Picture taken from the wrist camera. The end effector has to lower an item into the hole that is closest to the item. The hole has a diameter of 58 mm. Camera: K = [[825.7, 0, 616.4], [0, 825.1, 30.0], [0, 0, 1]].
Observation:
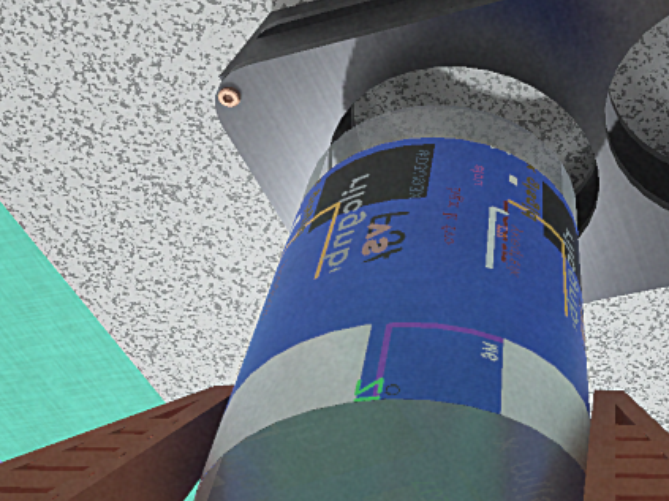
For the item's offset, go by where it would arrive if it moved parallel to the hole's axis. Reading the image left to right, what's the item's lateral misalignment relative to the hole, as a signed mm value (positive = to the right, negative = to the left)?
-2.6 mm
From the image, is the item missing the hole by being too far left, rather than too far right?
Yes
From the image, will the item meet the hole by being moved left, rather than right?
No
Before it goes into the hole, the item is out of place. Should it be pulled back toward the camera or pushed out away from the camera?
Pushed out
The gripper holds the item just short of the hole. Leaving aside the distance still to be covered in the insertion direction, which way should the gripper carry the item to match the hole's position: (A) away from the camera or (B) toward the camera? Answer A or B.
A
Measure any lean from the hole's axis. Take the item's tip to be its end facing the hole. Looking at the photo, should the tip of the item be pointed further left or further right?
It should be pointed further right.
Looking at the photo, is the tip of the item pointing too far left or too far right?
It's pointing too far left.
